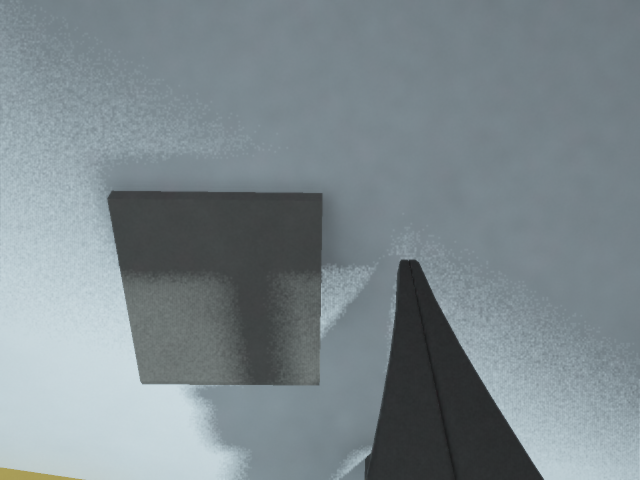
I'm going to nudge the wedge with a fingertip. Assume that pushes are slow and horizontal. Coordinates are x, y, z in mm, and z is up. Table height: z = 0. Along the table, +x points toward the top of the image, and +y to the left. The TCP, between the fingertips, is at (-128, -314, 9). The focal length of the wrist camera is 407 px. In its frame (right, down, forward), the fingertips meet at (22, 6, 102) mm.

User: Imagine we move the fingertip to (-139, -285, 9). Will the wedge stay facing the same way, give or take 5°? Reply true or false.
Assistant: true

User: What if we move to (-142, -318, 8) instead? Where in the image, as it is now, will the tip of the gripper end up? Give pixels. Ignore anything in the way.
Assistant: (414, 295)

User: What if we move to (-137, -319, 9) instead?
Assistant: (422, 286)

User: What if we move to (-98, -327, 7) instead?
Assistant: (491, 160)
